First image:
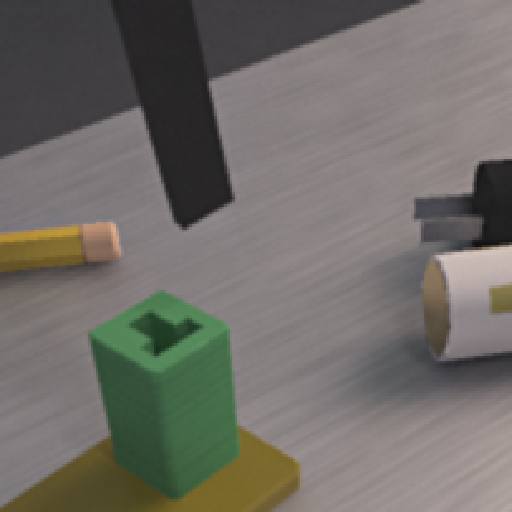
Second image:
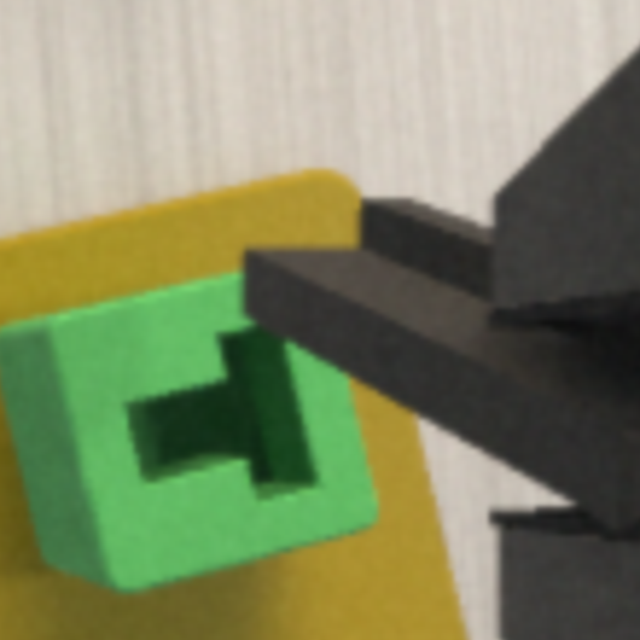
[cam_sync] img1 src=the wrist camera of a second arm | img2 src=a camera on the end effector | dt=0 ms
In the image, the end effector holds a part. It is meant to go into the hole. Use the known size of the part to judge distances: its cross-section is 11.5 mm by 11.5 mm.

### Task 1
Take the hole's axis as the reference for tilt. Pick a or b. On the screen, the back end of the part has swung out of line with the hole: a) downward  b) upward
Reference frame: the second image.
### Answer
a
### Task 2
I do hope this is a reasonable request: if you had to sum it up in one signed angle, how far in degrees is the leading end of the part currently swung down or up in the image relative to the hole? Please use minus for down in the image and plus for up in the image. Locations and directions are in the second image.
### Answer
+10°
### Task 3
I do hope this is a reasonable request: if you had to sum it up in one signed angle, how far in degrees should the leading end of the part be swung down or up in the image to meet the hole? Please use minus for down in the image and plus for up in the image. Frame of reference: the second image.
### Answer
-10°
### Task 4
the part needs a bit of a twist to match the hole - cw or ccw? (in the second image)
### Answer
ccw
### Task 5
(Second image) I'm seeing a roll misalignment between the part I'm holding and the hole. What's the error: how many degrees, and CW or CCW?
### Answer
13° CW
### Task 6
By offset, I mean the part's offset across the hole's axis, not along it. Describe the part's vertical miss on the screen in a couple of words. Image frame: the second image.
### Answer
Too far up
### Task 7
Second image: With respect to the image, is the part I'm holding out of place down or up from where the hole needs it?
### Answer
up
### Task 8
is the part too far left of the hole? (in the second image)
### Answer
no
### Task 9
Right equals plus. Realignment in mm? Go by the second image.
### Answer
-2 mm
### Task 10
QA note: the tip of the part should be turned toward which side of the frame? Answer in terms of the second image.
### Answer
Right
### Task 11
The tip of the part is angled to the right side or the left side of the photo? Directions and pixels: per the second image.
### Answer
It is angled to the left side.
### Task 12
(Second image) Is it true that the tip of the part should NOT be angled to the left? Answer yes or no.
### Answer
yes
